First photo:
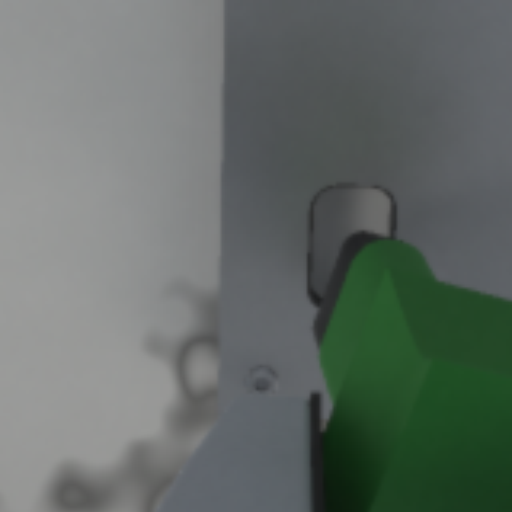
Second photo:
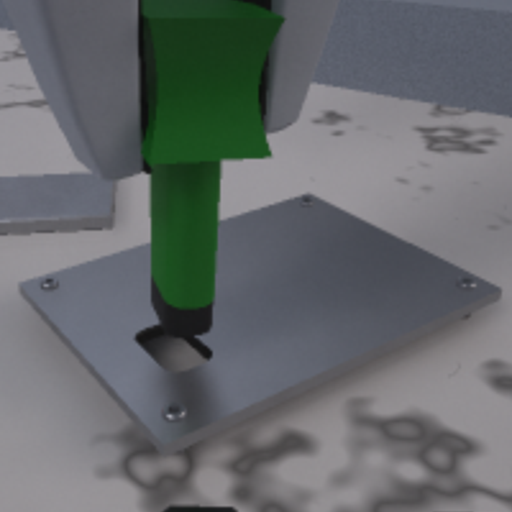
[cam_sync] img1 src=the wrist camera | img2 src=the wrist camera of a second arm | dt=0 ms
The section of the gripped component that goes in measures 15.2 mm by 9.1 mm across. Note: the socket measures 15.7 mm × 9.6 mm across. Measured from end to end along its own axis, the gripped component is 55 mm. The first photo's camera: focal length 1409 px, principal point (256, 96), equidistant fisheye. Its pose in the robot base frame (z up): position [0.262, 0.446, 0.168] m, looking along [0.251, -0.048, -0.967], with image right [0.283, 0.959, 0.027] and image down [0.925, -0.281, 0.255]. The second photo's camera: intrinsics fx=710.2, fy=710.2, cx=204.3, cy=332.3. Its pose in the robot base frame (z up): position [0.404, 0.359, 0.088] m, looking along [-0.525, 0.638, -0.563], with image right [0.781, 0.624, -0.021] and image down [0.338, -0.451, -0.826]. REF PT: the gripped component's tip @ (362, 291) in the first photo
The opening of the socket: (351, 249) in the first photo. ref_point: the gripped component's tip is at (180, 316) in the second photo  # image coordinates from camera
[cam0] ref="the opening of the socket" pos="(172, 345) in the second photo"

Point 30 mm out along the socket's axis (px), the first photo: (377, 353)
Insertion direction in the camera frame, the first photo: [-0.03, -0.25, 0.97]
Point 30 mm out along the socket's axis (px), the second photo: (164, 204)
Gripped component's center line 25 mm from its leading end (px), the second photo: (183, 190)
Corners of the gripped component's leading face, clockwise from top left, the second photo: (149, 300), (192, 295), (213, 333), (167, 339)
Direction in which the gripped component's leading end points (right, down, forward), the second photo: [-0.04, 0.85, 0.53]
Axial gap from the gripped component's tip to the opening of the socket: 7.9 mm
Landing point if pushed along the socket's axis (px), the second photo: (182, 349)
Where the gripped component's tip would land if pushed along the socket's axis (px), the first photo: (356, 266)

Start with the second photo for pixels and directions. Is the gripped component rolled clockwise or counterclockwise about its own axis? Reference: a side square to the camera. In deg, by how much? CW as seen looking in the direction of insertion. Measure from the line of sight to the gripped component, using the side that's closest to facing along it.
16 degrees counterclockwise

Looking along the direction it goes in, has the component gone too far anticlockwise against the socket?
No

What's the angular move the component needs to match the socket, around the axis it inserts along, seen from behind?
17 degrees counterclockwise

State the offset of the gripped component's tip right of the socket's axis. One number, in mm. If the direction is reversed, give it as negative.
+1.8

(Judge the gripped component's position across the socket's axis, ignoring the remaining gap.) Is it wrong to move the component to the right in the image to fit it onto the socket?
Yes

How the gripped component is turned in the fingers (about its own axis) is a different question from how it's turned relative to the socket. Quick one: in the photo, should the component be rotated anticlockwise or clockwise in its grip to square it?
It should be rotated anticlockwise in its grip.

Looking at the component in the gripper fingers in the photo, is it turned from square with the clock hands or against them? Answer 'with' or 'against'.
with

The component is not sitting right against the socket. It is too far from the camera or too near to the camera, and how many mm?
Too near to the camera, by 1.6 mm.

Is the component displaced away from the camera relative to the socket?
No

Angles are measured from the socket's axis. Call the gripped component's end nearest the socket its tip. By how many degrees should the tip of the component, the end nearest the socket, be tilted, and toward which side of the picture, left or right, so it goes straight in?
4° to the right

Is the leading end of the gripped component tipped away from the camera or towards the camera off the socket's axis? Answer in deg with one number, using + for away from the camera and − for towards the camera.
-2

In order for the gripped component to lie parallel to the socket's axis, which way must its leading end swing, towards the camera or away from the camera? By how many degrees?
2 degrees away
